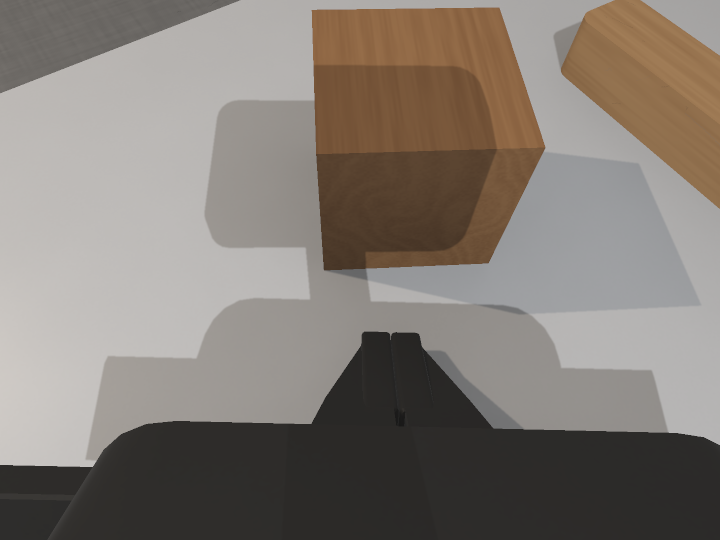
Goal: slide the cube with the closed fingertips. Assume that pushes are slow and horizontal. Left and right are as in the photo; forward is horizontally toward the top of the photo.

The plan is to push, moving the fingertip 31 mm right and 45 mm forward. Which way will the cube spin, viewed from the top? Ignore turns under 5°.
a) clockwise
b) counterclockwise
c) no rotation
b
